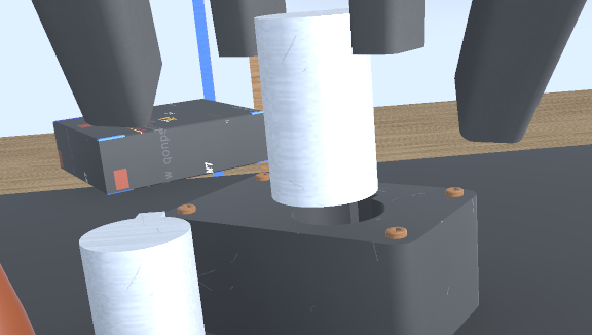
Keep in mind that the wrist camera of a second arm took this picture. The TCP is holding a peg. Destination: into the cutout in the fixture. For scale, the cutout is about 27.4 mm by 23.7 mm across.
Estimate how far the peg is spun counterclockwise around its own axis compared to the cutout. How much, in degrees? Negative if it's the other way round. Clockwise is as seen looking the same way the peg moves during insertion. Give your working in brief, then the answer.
Across its lower end, its midline runs from [281, 187] to [371, 195]
Matched to the cutout, that would run from [281, 187] to [371, 195]
So it's rolled about 0°
Final answer: 0
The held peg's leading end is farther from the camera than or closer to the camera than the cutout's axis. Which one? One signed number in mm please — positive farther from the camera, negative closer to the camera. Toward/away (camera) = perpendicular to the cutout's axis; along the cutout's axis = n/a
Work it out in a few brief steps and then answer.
Lower end at [325, 191], cutout at [338, 210]
Gap along the axis ≈ 11.5 mm
Pushed straight in, it lands at [329, 241]
Its miss has a component of 29.7 px closer to the camera
Scale that way ≈ 1.3 px/mm
Offset = 29.7 / 1.3 = 22.8 mm
Final answer: -22.8
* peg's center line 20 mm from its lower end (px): [317, 99]
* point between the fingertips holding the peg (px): [318, 51]
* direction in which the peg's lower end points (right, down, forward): [0.06, 0.95, 0.29]
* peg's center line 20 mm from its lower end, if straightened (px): [317, 99]
